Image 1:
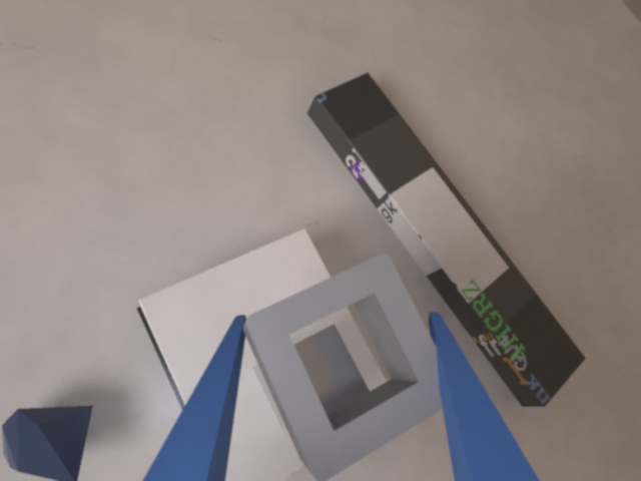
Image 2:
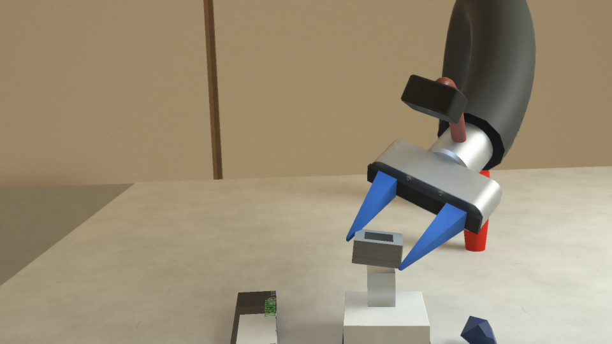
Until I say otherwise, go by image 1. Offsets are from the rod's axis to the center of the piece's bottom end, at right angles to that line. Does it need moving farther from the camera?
No.
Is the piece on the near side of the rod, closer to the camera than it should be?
No
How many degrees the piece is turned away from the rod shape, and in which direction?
1.9° clockwise
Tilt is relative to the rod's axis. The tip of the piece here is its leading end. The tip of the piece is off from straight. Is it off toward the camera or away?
away
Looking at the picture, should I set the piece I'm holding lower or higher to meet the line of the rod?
lower
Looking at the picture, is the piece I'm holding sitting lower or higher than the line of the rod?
higher
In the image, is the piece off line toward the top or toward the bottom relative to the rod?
Toward the top
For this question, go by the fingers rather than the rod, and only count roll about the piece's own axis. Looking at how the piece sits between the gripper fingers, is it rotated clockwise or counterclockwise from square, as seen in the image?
Counterclockwise
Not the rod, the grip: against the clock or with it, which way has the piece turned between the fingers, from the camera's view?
against
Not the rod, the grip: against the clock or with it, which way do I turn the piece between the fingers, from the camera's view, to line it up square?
with
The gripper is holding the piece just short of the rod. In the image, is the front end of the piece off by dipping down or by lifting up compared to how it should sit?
up
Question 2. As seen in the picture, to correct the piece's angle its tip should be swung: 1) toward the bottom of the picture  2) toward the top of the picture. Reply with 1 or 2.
1
